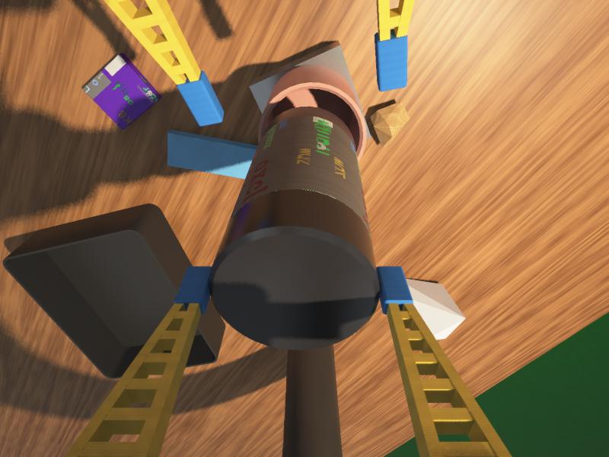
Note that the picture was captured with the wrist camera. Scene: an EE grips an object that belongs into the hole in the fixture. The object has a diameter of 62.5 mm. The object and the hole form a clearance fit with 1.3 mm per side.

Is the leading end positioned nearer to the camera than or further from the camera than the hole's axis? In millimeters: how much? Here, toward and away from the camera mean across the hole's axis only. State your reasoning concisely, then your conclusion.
Leading end at (307, 153), hole at (312, 139)
Gap along the axis ≈ 14.8 mm
Pushed straight in, it lands at (307, 145)
Its miss has a component of 6.2 px further from the camera
Scale that way ≈ 1.41 px/mm
Offset = 6.2 / 1.41 = 4.4 mm
=> Further, 4.4 mm
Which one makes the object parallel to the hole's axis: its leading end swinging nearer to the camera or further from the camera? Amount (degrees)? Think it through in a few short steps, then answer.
If it were straight, the object would be seen about 22° from end-on
It's seen about 24° from end-on
Its tail end leans 24 - 22 = 2° further from the camera, so its leading end points nearer to the camera
=> Further, 2°
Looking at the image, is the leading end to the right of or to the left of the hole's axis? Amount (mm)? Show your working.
Leading end at (307, 153), hole at (312, 139)
Gap along the axis ≈ 14.8 mm
Pushed straight in, it lands at (307, 145)
Its miss has a component of 4.3 px to the left
Scale that way ≈ 1.47 px/mm
Offset = 4.3 / 1.47 = 2.9 mm
=> Left, 2.9 mm
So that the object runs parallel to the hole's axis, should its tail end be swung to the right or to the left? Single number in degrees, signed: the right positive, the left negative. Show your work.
Leading end at (307, 153)
50 mm back along its center line: (303, 191)
If it were straight, that would be at (306, 189)
The difference has a component of 2.3 px to the left
At about 1.86 px/mm, that's 2.3 / 1.86 = 1.2 mm
Its tail end leans asin(1.2 / 50) = 1° that way, so its leading end points to the right
=> 1
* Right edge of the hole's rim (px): (359, 140)
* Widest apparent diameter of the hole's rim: 96 px
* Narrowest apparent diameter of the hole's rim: 92 px
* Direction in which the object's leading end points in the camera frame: [0.04, -0.57, 0.82]
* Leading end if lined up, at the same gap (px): (311, 147)
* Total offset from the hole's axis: 5.3 mm
